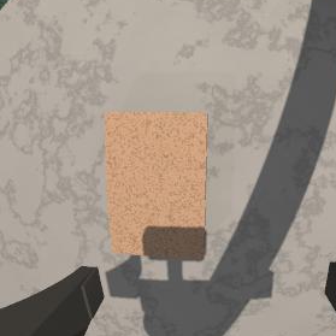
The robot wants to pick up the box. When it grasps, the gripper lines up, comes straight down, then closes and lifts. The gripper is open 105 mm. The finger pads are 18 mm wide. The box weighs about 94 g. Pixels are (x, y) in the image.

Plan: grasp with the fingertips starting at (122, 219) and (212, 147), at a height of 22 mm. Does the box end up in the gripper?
No
